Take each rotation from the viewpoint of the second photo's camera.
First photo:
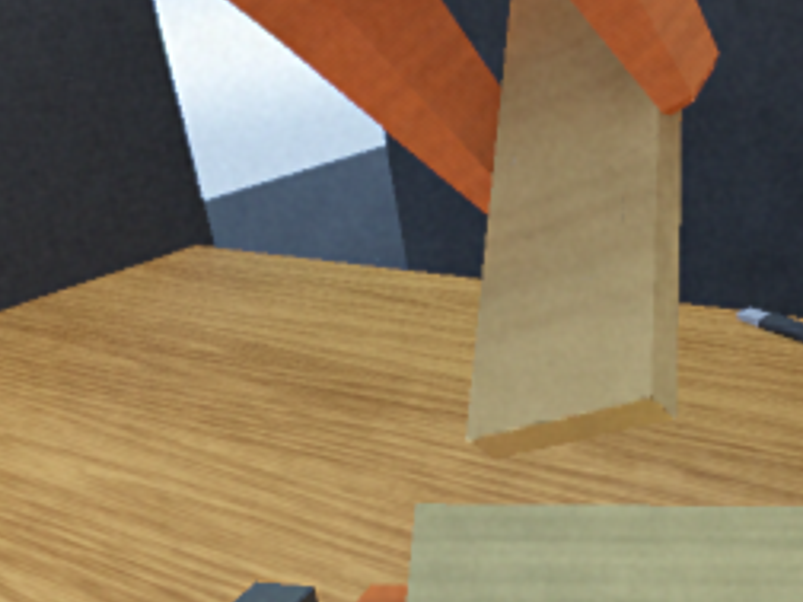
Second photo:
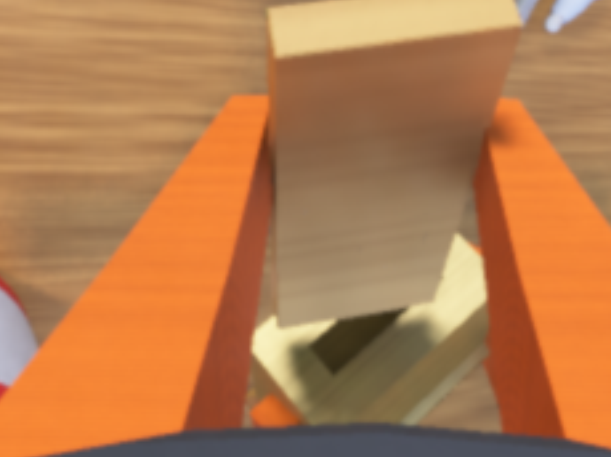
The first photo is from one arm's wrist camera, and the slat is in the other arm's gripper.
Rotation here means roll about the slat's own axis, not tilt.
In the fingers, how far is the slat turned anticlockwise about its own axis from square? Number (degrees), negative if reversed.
12
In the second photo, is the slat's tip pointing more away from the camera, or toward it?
away
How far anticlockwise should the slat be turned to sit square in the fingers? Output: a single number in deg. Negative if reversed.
-12
